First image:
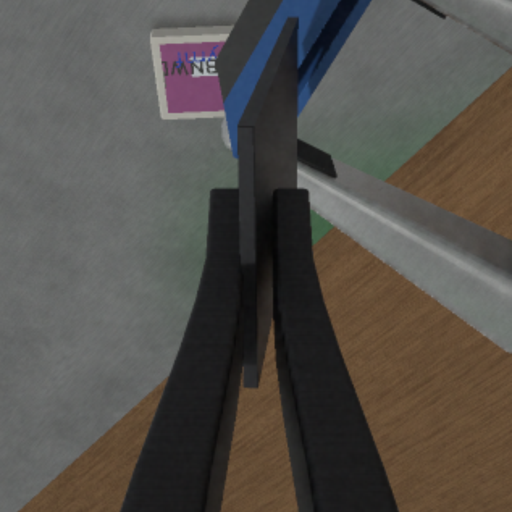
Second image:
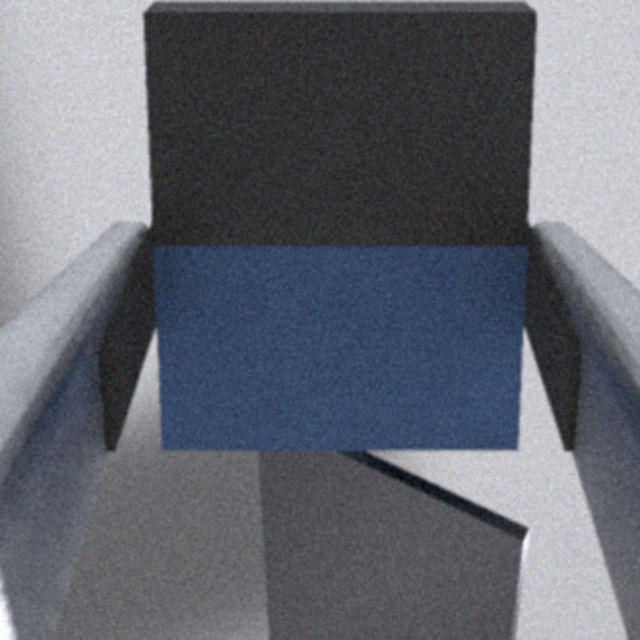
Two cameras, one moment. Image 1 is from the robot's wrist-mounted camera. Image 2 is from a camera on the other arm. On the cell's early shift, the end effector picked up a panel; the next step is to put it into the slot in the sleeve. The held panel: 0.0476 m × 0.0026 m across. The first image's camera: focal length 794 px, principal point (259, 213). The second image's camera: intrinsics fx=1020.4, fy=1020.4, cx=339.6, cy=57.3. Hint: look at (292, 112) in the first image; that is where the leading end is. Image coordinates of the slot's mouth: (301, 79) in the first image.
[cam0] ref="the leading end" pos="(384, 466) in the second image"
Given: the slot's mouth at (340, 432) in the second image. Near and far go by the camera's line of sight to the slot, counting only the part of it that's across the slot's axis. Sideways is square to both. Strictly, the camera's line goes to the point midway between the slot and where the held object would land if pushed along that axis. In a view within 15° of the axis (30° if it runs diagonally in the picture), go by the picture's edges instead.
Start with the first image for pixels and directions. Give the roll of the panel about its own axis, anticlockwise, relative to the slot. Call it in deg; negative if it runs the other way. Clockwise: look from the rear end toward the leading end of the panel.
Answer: +30

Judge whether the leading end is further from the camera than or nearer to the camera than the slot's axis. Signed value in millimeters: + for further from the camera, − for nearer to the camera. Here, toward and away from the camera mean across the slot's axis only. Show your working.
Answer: The first image: leading end at (292, 112), slot at (301, 79)
The second image: leading end at (384, 466), slot at (340, 432)
Let g be the gap along the axis, d the offset away from the first image's camera, and s the offset to the right in the first image
s ≈ -5.0 mm
In the first image it looks 6.8 mm out along the axis: 0.43 g + 0.9 d + 0.03 s = 6.8
In the second image it looks 5.0 mm out along the axis: 0.84 g + 0.42 d + 0.35 s = 5.0
Solving: g = 5.5 mm, d = 5.1 mm
Final answer: +5.1

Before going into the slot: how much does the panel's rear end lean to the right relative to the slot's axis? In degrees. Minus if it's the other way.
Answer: -10

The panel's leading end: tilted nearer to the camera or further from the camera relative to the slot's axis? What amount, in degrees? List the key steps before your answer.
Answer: Leading end at (292, 112)
50 mm back along its center line: (270, 191)
If it were straight, that would be at (330, 221)
The difference has a component of 44.0 px nearer to the camera
At about 4.22 px/mm, that's 44.0 / 4.22 = 10.4 mm
Its rear end leans asin(10.4 / 50) = 12° that way, so its leading end points further from the camera
Final answer: Further, 12°

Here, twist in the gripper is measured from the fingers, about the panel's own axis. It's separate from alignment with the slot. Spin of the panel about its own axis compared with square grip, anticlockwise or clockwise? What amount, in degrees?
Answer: Anticlockwise, 1°
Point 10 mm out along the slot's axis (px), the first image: (307, 95)
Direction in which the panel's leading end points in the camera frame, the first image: [0.12, -0.42, 0.90]
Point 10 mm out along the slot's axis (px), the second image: (340, 488)
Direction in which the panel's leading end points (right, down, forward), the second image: [0.00, -0.88, -0.48]
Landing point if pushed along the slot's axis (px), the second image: (385, 435)
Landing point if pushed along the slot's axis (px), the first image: (289, 103)
